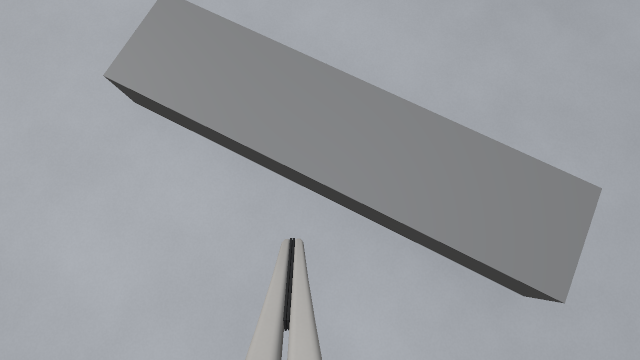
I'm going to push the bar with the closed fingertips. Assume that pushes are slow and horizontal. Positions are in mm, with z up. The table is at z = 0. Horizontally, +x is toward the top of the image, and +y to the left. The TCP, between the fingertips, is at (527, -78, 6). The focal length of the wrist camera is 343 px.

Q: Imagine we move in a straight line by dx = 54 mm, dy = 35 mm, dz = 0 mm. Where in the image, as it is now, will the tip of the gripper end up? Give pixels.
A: (208, 108)

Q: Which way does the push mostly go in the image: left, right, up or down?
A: up

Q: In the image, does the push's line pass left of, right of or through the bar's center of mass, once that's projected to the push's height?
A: Left of it

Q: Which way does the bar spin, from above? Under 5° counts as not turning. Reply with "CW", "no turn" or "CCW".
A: CW
